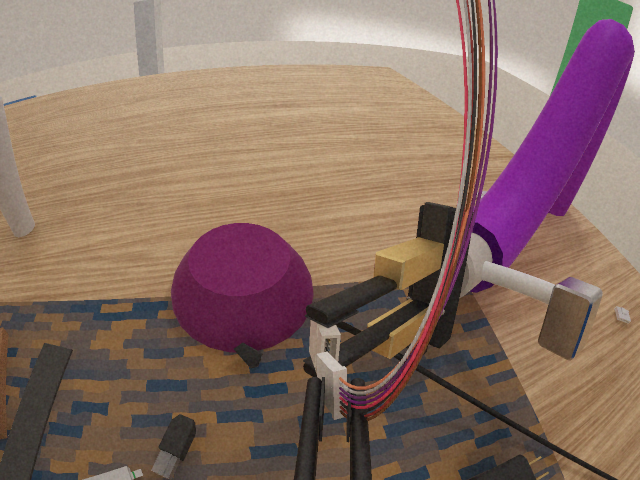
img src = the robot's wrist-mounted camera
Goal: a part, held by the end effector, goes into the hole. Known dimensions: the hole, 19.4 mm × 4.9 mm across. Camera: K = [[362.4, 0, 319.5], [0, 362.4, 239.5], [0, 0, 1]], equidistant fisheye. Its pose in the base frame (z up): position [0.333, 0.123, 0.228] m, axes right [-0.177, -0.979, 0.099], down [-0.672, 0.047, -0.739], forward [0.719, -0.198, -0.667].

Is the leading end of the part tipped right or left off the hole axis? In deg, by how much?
12 deg left
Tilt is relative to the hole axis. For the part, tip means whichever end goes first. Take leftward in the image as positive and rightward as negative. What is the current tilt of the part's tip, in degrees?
12°
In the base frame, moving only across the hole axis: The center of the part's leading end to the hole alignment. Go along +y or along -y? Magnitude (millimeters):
4 mm -y
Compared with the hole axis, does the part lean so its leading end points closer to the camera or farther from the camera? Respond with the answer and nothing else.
Farther
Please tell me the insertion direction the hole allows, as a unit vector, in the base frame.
[0.90, 0.00, -0.44]
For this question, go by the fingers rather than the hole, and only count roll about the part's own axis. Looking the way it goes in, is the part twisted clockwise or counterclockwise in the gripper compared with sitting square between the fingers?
It's twisted counterclockwise in the gripper.
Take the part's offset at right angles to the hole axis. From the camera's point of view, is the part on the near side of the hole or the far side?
The far side.
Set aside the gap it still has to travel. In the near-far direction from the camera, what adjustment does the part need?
Move it nearer the camera.
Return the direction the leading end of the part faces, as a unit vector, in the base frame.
[0.82, 0.17, -0.55]
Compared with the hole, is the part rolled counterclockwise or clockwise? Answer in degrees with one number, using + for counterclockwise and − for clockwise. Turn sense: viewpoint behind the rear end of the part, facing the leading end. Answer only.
3
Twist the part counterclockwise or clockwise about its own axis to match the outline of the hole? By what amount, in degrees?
3 deg clockwise
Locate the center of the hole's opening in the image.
(329, 358)
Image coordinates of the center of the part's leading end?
(322, 374)
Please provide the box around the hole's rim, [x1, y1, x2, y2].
[322, 337, 337, 378]
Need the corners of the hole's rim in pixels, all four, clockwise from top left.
(324, 338), (337, 337), (333, 377), (322, 378)
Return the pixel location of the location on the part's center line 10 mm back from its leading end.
(332, 386)
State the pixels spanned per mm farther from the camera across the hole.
2.0
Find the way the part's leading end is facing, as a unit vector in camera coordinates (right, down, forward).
[-0.37, -0.13, 0.92]
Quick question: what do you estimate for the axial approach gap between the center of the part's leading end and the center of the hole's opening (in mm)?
6
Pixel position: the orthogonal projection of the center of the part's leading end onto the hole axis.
(333, 367)
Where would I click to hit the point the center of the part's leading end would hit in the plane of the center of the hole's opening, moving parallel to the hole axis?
(319, 364)
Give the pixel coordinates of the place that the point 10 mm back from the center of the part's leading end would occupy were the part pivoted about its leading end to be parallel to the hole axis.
(328, 390)
